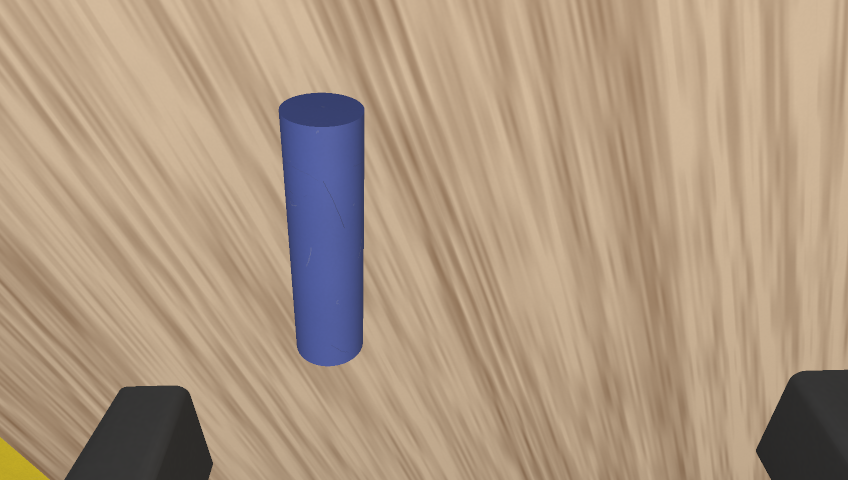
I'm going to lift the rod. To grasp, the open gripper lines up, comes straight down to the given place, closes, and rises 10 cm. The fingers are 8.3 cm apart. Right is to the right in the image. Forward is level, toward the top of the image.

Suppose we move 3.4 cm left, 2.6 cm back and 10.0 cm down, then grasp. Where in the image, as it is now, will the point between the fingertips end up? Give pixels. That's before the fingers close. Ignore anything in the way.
(333, 212)

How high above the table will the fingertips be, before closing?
0.9 cm

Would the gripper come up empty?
No.

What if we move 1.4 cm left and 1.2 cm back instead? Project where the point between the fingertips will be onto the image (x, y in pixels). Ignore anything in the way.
(392, 473)

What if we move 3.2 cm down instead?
(470, 284)

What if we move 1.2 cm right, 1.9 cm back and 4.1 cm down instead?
(517, 323)

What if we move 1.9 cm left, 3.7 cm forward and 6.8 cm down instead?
(369, 26)

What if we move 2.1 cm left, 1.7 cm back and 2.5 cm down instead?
(362, 374)

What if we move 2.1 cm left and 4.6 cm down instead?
(362, 241)

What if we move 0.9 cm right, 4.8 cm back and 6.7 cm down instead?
(483, 339)
